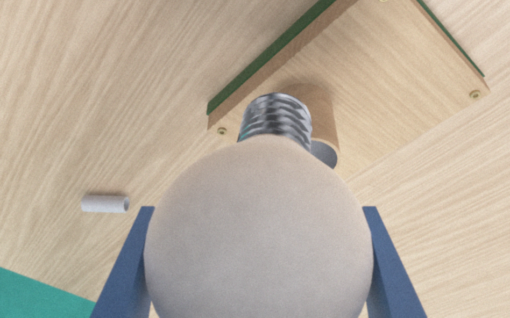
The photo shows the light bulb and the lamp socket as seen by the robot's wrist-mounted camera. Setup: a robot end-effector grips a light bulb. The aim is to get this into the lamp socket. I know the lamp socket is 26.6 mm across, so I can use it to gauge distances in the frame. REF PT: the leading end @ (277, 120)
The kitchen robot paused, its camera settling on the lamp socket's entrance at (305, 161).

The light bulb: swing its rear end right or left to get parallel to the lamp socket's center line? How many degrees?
right, 6°

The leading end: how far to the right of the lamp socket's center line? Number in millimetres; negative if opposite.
-10.0

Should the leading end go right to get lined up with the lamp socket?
yes

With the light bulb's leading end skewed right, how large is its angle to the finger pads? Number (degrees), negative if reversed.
+7

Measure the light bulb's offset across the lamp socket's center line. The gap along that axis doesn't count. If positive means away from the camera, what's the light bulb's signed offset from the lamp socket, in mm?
-28.6 mm

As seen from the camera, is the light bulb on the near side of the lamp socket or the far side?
near

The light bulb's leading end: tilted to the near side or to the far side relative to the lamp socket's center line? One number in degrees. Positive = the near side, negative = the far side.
-9
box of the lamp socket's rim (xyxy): [274, 140, 337, 181]
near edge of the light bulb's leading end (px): (275, 92)
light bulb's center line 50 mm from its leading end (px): (262, 223)
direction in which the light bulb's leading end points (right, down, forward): [0.12, -0.65, 0.75]
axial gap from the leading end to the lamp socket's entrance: 3.2 mm
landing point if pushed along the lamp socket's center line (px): (277, 114)
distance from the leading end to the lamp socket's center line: 30.3 mm
